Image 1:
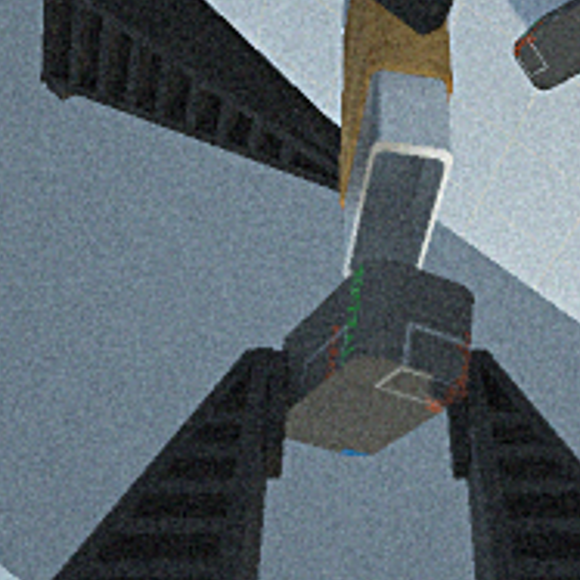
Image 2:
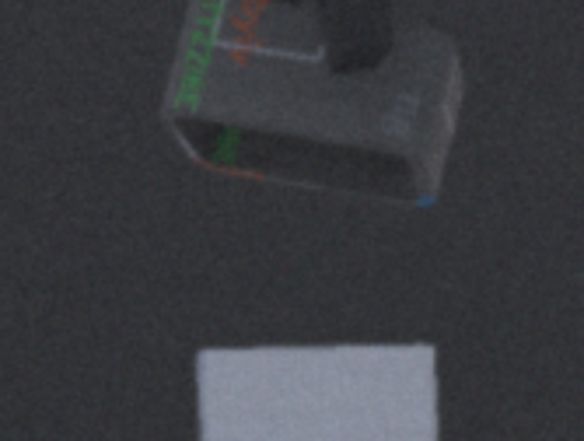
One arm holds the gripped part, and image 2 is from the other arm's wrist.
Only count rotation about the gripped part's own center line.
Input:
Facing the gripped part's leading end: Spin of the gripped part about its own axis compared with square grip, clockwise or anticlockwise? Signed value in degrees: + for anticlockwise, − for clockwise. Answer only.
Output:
26.5

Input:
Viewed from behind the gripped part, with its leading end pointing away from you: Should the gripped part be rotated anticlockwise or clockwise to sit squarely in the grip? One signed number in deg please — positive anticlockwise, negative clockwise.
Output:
26.5

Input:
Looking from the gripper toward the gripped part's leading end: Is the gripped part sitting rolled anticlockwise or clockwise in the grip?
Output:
Clockwise
